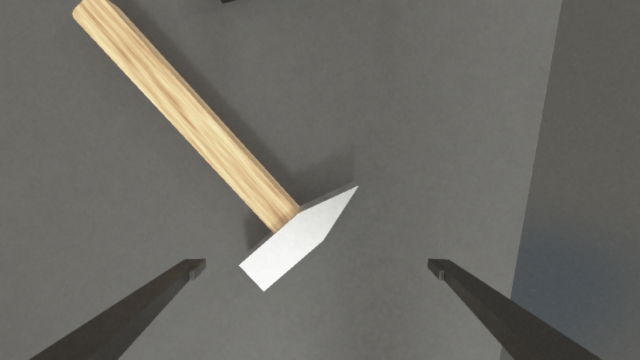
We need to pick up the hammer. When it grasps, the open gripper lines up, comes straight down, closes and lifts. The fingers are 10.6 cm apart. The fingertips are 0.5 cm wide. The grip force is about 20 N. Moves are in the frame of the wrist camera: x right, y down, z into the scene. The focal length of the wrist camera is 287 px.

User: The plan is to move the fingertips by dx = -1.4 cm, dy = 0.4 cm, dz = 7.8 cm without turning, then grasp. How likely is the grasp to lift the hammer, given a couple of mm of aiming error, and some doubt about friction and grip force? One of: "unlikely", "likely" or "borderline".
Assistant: borderline

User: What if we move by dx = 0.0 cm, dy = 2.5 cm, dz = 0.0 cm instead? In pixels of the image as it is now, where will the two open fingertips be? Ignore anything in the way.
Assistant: (206, 314) and (427, 313)

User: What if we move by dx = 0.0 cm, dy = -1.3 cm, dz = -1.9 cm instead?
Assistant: (188, 245) and (444, 245)

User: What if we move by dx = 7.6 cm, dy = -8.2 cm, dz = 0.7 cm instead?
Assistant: (364, 94) and (574, 96)

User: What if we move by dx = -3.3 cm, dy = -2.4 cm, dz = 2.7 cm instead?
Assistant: (167, 207) and (352, 207)

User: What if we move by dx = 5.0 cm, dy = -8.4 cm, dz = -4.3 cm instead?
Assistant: (305, 45) and (625, 47)

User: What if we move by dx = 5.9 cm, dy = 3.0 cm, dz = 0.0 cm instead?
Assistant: (329, 325) and (549, 325)

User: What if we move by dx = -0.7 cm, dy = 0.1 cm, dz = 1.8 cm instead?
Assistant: (207, 254) and (402, 254)

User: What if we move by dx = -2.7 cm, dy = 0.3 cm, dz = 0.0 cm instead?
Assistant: (150, 269) and (372, 270)
